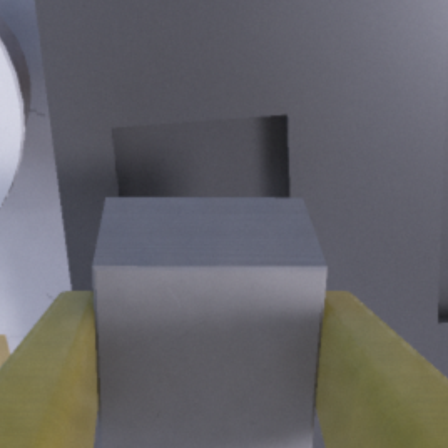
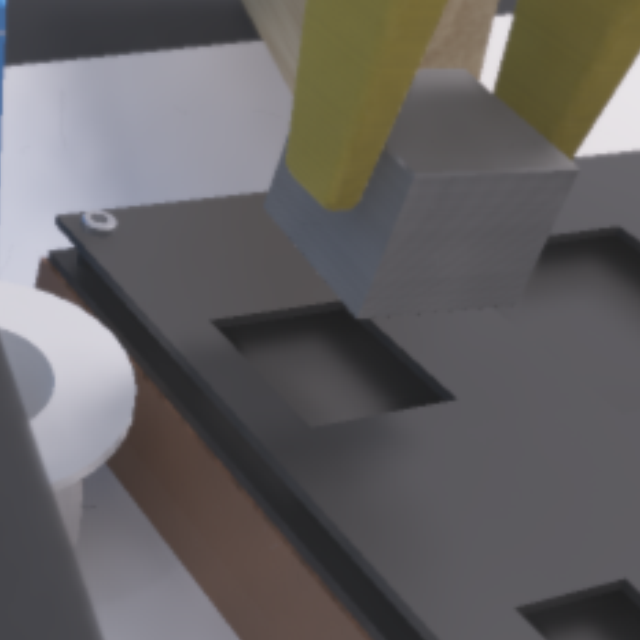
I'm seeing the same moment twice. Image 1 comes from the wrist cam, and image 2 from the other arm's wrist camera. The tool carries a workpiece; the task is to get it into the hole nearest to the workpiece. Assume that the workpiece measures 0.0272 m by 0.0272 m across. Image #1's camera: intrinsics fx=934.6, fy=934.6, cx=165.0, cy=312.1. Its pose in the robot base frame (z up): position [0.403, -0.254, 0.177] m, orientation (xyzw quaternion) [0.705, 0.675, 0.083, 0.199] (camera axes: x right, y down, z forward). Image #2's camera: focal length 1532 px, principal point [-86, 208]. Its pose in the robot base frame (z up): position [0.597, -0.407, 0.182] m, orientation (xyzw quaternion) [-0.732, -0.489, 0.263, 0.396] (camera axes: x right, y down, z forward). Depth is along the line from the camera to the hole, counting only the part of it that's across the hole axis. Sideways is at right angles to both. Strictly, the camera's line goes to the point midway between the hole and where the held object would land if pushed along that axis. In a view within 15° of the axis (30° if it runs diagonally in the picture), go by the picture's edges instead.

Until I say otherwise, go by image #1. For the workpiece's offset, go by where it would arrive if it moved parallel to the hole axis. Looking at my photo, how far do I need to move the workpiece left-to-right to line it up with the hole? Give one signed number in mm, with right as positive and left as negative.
+1 mm
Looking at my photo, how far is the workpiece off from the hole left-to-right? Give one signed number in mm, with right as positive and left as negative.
-1 mm
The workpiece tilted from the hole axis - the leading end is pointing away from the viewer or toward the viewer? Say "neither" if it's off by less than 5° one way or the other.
neither
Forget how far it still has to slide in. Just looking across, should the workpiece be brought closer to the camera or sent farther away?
closer
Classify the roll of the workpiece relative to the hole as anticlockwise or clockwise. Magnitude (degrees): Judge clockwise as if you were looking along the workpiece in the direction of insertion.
Clockwise, 5°
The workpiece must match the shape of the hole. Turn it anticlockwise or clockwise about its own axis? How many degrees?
Anticlockwise, 5°
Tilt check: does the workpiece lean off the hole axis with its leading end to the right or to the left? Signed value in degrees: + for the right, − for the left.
0
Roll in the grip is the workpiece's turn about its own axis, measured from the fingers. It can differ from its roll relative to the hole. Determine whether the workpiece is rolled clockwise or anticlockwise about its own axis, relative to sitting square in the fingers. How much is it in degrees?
0°
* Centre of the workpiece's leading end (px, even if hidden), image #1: [202, 285]
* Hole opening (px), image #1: [204, 206]
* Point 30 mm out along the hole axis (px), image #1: [209, 269]
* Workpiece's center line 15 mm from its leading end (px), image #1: [205, 334]
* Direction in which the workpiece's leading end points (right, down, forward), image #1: [0.01, -0.45, 0.89]
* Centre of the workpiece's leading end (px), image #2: [385, 257]
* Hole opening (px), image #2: [330, 359]
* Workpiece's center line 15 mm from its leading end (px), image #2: [419, 172]
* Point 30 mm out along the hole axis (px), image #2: [383, 195]
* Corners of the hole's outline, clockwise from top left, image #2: [208, 320], [348, 299], [458, 399], [311, 427]
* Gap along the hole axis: 23 mm
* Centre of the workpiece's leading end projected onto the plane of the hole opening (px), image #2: [344, 379]
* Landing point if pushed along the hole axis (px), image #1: [199, 236]
